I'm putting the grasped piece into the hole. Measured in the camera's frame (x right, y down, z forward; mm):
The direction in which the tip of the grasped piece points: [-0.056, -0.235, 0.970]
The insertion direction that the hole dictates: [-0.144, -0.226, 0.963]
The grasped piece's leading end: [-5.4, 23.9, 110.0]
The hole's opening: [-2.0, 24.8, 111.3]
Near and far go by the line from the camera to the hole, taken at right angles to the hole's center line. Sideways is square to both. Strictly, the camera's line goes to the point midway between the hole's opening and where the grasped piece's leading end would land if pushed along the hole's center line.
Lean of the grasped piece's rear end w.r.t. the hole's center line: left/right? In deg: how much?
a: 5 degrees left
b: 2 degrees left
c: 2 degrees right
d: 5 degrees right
a
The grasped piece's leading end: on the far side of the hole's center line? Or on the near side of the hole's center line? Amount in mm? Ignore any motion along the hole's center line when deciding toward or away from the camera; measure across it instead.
near side, 2 mm
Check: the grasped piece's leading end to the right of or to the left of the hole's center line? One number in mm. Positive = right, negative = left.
-3
